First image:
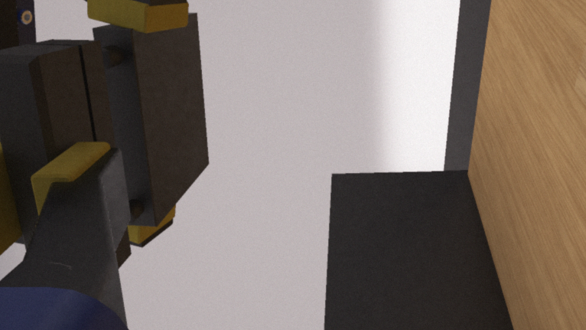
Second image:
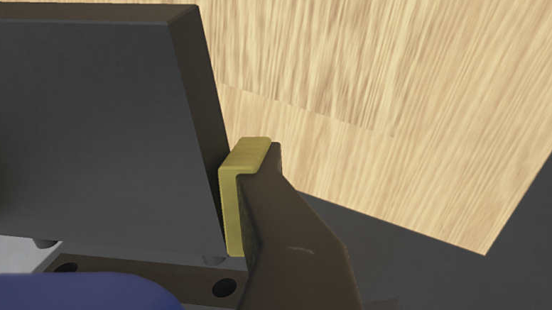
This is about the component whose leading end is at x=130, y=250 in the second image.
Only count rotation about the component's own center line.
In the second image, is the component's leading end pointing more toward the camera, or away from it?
Away
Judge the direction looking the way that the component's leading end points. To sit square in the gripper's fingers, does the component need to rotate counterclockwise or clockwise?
Counterclockwise
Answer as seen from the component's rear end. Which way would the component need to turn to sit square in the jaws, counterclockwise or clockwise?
Counterclockwise
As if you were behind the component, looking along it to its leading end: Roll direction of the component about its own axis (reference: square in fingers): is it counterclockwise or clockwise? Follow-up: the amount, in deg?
Clockwise, 10°
